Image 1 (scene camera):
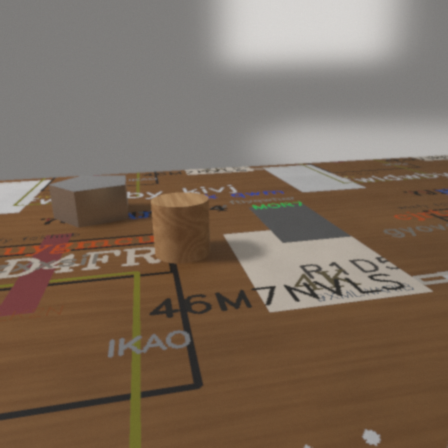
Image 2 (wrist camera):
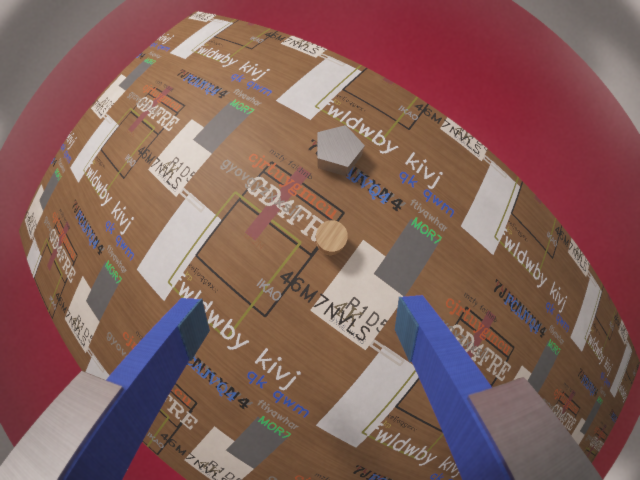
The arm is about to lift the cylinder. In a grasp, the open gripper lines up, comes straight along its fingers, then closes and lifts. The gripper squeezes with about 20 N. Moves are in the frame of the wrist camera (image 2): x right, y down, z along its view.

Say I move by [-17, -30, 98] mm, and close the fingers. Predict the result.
A finger hits the cylinder on the way in.

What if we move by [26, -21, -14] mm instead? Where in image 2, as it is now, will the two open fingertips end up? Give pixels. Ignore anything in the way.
[249, 278] and [464, 270]

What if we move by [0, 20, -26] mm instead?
[186, 377] and [411, 380]

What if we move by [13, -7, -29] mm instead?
[203, 322] and [454, 314]

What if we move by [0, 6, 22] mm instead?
[223, 314] and [384, 312]

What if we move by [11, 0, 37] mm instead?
[249, 299] and [396, 295]

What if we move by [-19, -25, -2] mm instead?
[167, 260] and [356, 258]

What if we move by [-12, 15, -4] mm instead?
[184, 344] and [370, 349]

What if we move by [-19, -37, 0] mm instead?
[170, 235] and [357, 230]
